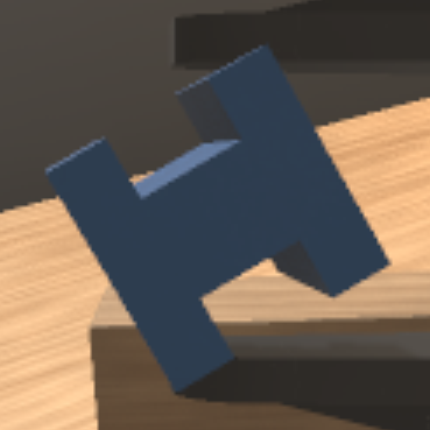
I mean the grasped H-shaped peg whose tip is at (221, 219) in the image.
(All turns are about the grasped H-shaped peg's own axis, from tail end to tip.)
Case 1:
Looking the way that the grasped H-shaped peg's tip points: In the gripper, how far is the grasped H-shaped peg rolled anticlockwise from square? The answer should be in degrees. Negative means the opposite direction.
-30
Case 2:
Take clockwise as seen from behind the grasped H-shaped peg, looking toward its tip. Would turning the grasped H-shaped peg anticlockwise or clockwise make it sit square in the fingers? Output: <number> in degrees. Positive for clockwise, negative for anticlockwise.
-30
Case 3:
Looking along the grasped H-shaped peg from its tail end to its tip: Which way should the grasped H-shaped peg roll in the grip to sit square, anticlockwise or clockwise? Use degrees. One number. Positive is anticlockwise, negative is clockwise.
30
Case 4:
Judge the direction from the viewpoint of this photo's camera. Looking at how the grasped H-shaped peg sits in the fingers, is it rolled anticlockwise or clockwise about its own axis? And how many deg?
30 degrees anticlockwise
